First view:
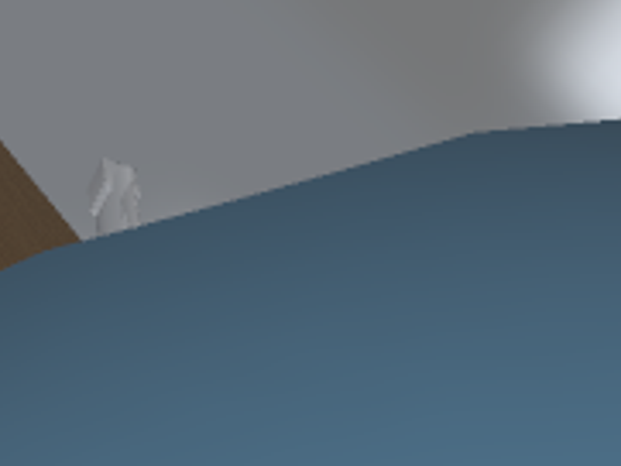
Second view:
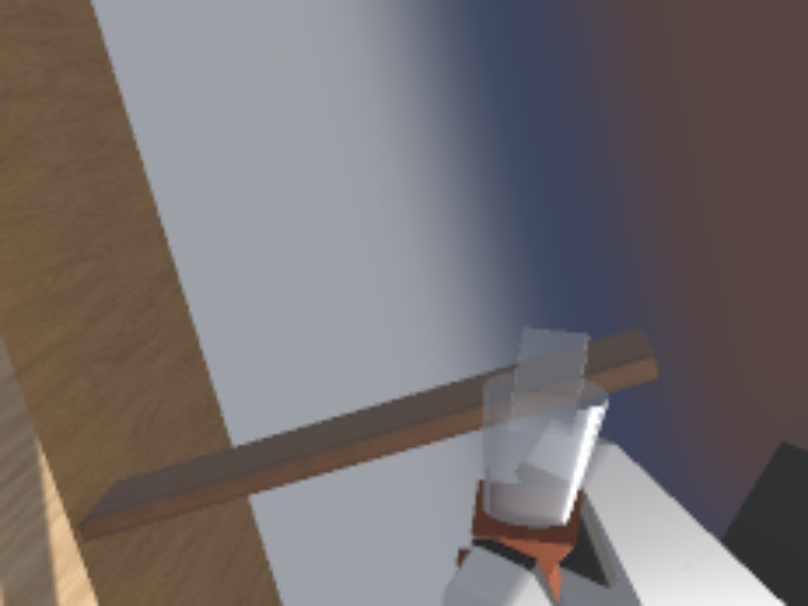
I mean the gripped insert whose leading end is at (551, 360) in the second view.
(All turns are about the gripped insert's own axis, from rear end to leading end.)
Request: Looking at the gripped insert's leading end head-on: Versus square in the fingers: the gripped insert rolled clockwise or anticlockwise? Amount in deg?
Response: 23.3° anticlockwise

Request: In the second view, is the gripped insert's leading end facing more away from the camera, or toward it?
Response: Toward
